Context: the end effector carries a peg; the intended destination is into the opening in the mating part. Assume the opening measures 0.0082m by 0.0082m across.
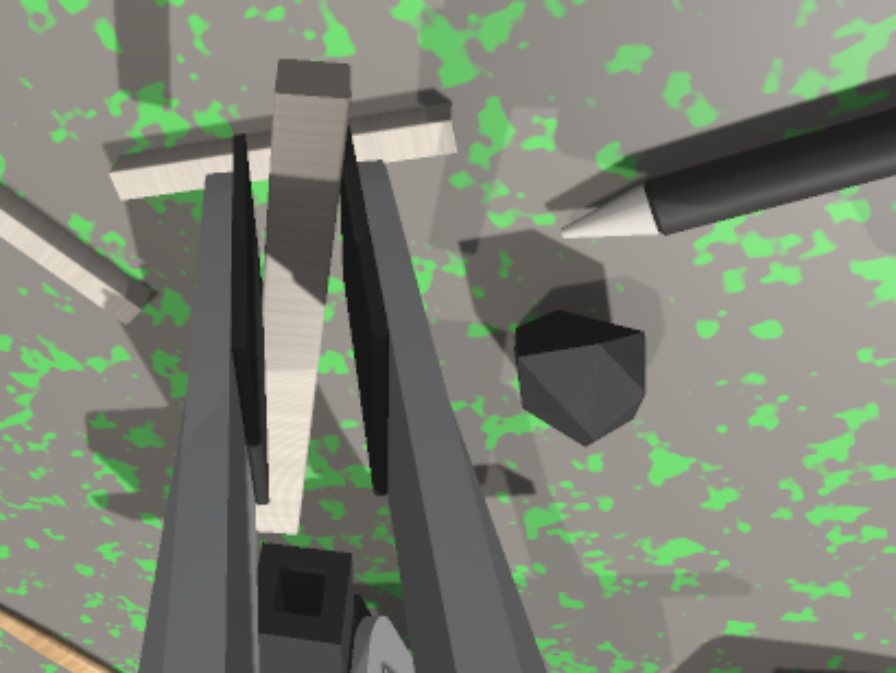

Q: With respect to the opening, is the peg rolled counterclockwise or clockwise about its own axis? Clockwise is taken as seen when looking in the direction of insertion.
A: Counterclockwise

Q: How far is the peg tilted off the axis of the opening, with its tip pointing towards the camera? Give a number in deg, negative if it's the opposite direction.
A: 0

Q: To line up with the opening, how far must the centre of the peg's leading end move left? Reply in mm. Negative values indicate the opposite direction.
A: -2.5

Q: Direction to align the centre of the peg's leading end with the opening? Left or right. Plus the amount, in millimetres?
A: Right, 2.5 mm

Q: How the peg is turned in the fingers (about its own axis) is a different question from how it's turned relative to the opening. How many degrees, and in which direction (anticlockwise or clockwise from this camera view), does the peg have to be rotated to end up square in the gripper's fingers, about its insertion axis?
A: 5°, anticlockwise

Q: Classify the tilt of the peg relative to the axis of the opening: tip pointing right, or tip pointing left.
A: Left

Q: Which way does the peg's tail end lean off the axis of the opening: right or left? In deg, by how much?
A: Right, 8 degrees

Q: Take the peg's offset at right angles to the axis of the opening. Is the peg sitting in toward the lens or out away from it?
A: out

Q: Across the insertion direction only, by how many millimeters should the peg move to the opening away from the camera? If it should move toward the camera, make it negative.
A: -2.0 mm
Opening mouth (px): [299, 590]
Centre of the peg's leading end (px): [274, 510]
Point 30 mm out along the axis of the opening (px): [287, 485]
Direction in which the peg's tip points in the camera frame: [-0.06, 0.80, 0.60]
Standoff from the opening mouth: 21.2 mm
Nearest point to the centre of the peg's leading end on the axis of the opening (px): [291, 519]
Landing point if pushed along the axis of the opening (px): [283, 581]
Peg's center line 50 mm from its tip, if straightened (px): [241, 271]
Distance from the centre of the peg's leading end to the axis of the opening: 3.2 mm
